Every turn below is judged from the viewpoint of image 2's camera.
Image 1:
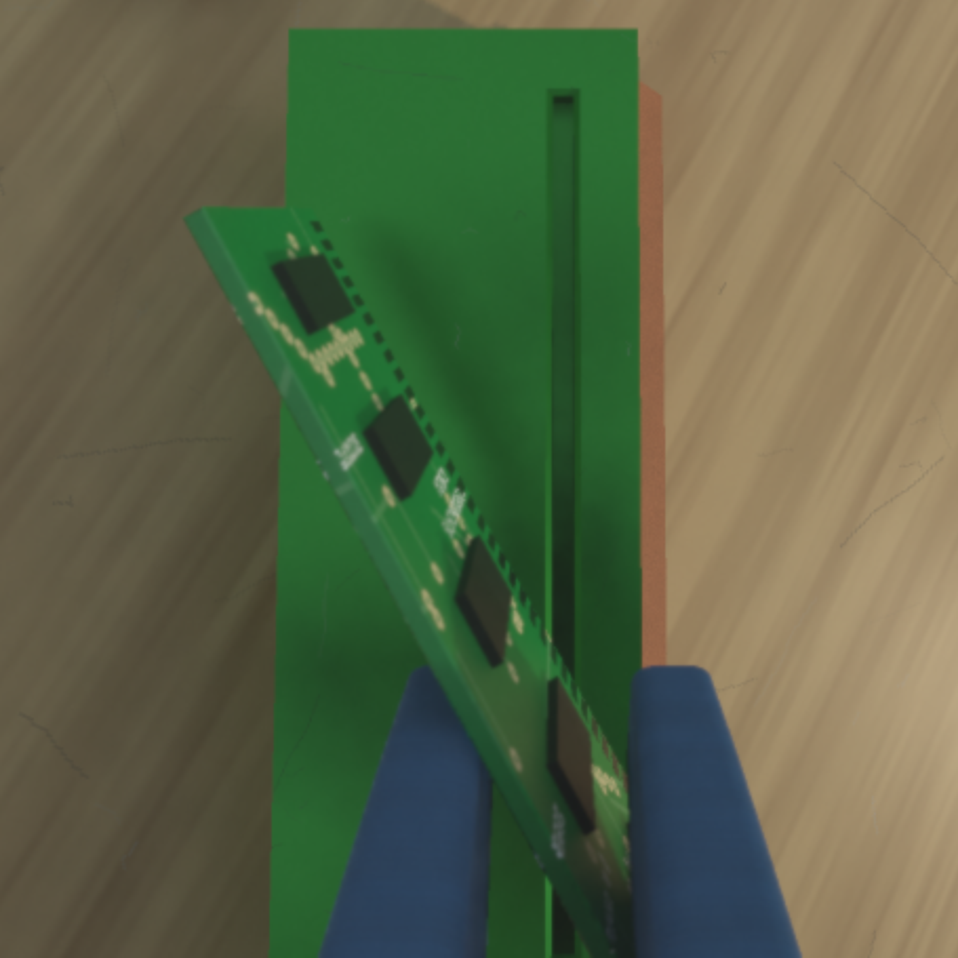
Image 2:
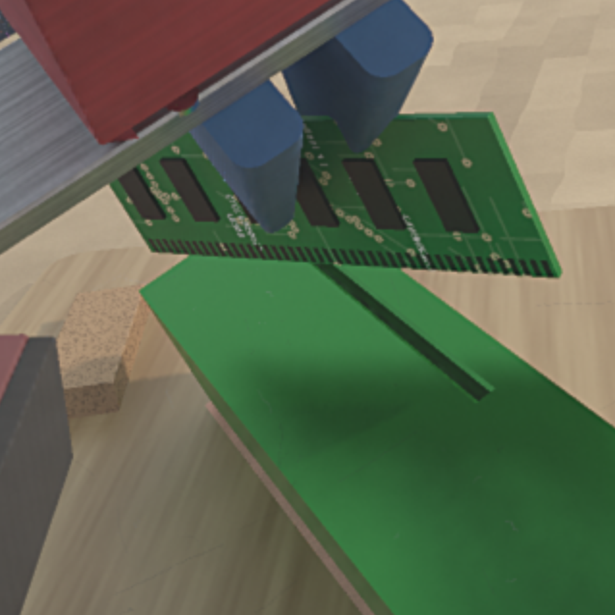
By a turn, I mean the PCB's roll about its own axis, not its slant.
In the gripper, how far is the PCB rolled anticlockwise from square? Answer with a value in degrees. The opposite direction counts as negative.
29
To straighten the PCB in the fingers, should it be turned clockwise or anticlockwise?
clockwise
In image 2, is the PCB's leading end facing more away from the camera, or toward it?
away
